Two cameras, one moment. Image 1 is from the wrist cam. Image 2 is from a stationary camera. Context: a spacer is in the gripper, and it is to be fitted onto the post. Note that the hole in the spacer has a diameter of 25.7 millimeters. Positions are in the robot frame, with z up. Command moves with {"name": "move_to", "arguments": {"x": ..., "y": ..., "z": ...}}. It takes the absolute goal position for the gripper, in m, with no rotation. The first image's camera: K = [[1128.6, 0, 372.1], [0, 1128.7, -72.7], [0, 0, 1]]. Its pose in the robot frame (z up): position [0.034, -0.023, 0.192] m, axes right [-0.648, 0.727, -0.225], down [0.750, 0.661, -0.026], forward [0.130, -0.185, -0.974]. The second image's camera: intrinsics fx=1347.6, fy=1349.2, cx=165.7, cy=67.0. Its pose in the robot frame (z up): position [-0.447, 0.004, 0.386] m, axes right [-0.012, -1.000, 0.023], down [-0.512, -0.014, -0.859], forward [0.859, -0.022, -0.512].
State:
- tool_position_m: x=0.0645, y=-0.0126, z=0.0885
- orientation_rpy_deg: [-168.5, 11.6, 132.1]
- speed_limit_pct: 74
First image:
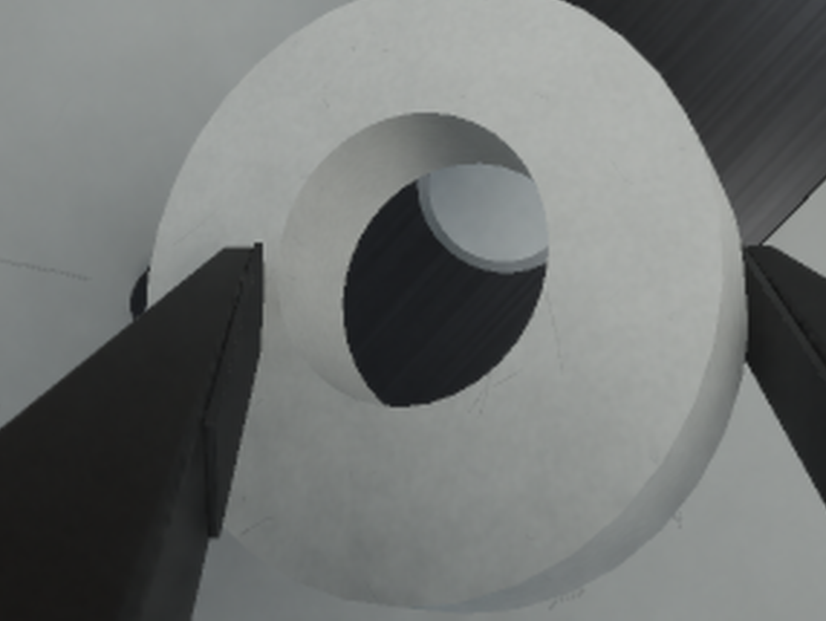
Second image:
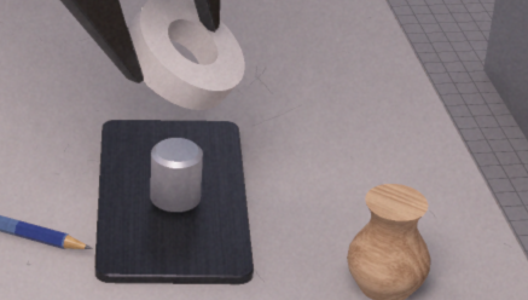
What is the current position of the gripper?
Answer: x=0.0645, y=-0.0126, z=0.0885

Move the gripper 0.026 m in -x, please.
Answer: {"name": "move_to", "arguments": {"x": 0.0385, "y": -0.0126, "z": 0.0885}}

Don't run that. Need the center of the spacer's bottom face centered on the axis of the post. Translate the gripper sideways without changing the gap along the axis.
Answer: {"name": "move_to", "arguments": {"x": 0.0656, "y": -0.0141, "z": 0.0885}}
